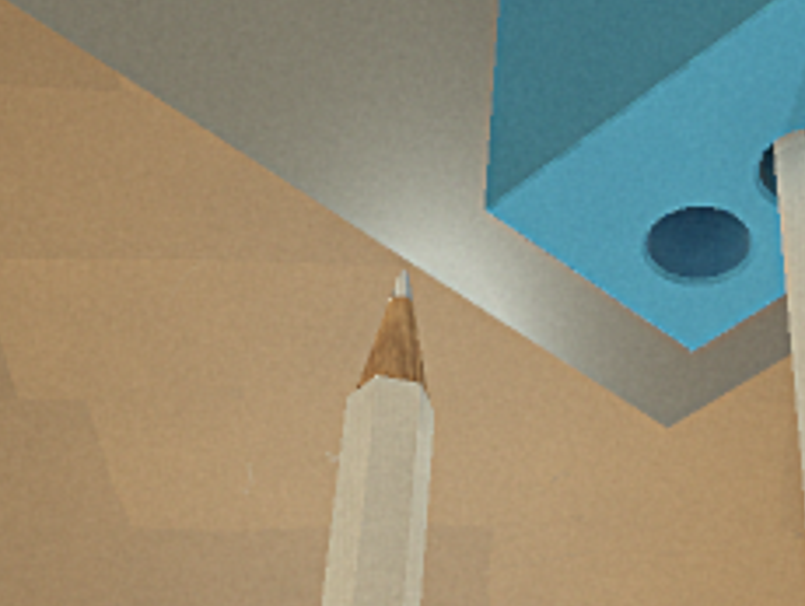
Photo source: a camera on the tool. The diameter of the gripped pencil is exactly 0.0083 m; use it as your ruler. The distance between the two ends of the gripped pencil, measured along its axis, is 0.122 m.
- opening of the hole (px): (699, 246)
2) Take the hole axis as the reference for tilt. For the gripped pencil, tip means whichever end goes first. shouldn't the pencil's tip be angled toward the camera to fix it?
yes
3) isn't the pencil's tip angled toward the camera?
no
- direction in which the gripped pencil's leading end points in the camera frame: [-0.01, -0.63, 0.78]
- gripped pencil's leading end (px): (404, 273)
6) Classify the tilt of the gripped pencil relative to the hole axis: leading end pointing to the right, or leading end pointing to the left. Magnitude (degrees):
left, 0.9 degrees
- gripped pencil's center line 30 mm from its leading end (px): (380, 511)
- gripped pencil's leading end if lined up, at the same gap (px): (701, 309)
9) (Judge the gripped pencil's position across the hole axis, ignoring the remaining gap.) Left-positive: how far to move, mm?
-30.2 mm
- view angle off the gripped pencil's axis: 44.2 degrees
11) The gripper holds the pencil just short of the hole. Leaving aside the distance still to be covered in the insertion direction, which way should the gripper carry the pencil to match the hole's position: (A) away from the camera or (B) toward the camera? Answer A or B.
A
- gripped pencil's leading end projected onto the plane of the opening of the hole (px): (411, 210)
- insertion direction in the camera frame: [0.01, -0.68, 0.74]
